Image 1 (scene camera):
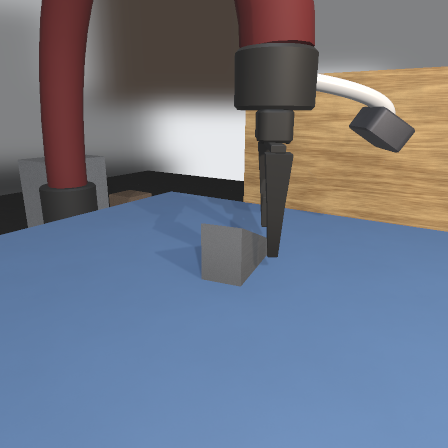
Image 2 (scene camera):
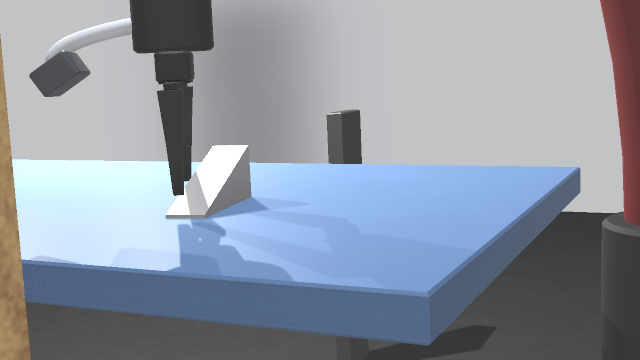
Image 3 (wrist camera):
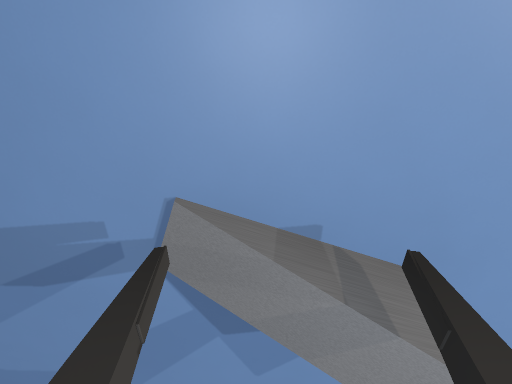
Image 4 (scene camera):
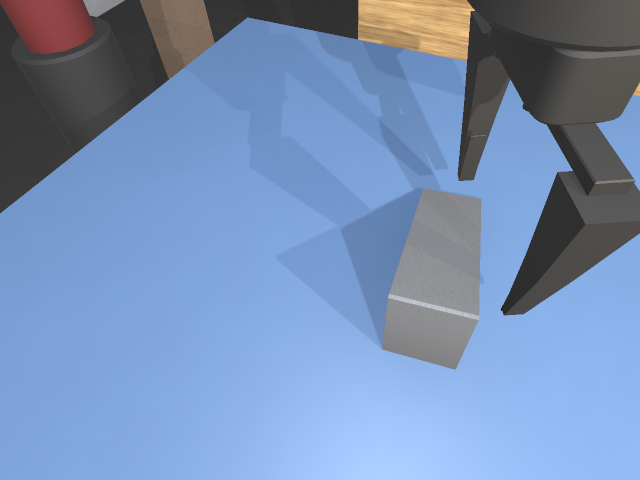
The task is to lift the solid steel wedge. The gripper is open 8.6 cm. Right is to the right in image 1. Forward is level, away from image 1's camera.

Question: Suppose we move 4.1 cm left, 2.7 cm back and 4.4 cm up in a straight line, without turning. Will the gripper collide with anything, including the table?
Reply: Yes
